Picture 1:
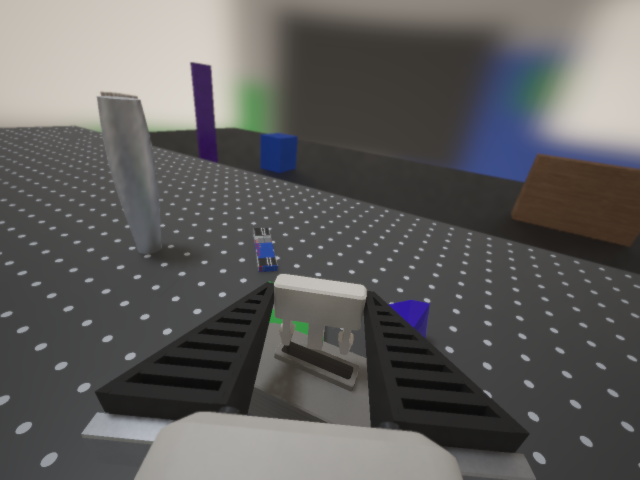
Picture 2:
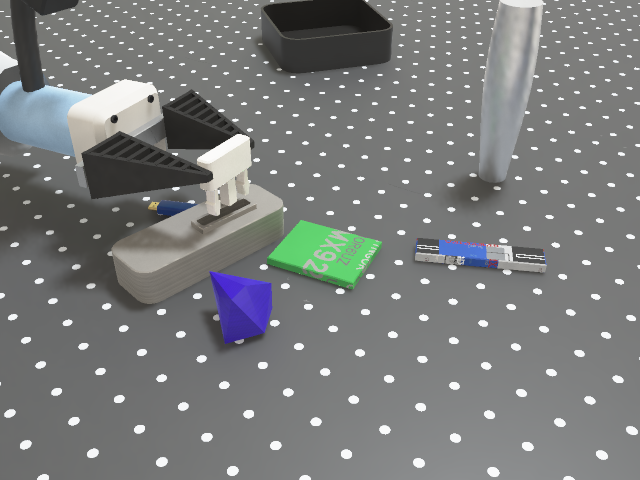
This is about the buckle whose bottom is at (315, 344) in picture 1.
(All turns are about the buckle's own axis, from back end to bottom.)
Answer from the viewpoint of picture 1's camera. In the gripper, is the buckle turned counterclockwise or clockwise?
Clockwise

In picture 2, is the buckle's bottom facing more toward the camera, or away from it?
Away
